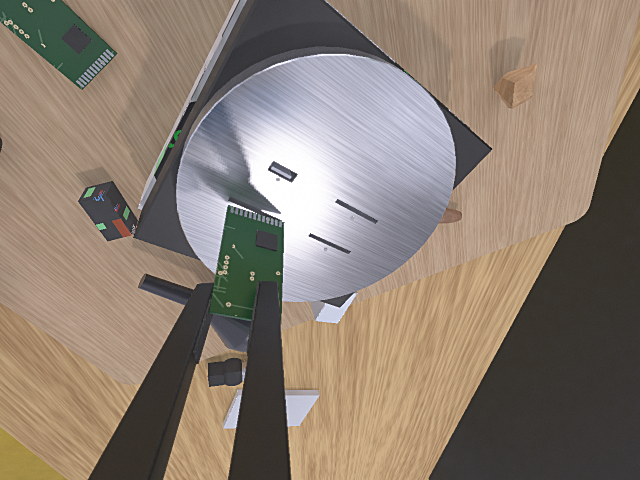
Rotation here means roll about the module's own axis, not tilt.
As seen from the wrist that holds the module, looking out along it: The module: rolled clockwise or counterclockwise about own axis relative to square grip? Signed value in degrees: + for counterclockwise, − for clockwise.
-26.9
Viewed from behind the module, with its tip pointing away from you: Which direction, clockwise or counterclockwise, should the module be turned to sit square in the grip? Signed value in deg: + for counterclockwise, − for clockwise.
26.9
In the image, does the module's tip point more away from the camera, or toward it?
away
